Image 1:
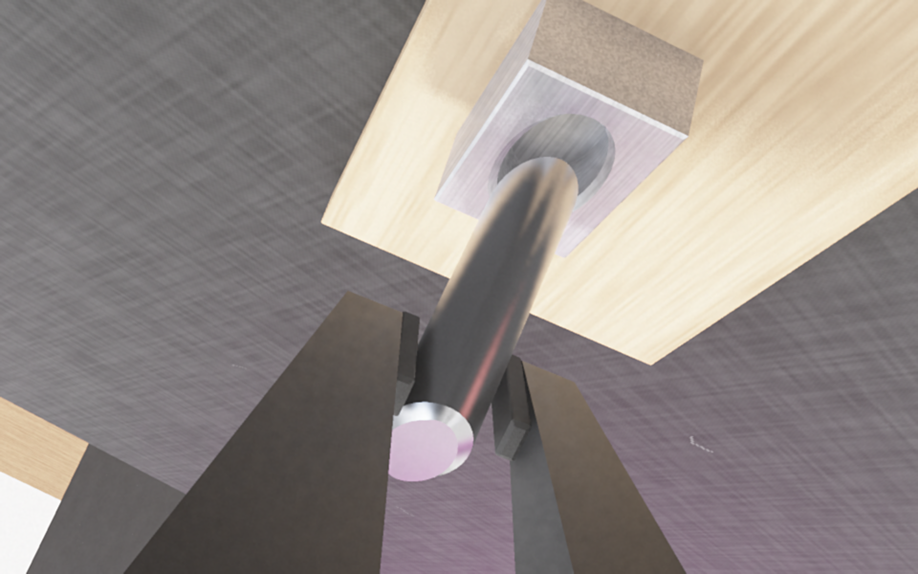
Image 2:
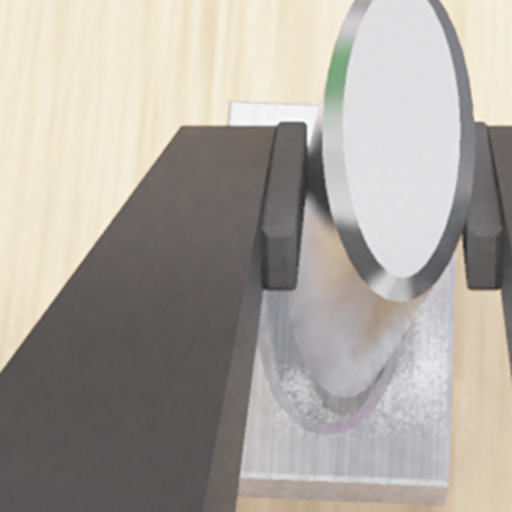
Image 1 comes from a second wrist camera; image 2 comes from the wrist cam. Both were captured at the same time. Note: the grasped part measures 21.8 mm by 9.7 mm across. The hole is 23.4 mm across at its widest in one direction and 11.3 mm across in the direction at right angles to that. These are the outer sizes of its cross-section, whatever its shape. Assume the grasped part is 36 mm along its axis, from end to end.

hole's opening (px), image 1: (548, 173)
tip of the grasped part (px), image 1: (531, 201)
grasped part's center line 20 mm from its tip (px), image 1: (473, 329)
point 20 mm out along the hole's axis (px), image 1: (510, 307)
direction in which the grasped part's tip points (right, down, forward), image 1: [0.37, -0.77, 0.52]
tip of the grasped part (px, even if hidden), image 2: (344, 266)
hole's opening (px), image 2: (333, 283)
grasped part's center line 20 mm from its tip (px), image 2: (371, 197)
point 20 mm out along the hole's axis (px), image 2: (324, 214)
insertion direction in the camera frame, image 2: [0.01, 0.39, 0.92]
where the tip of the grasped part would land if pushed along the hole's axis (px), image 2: (345, 281)
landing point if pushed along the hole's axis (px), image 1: (540, 170)
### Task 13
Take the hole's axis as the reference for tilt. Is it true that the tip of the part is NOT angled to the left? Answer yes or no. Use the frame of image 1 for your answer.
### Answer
yes
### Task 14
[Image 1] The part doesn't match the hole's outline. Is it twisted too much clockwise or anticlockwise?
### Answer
anticlockwise
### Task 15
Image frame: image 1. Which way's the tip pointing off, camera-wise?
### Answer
Away from the camera.
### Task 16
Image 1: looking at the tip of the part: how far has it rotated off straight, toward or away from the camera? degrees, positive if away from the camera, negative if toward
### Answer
+3°
